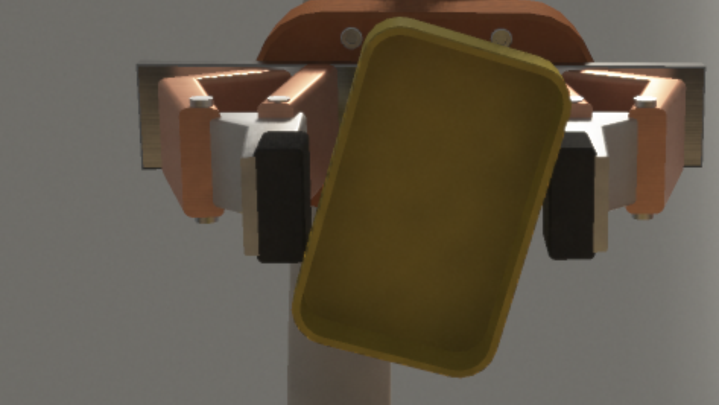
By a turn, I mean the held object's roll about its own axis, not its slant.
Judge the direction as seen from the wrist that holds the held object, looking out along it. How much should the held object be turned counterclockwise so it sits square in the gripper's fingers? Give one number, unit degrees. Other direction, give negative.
-16
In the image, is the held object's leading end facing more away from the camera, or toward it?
Toward
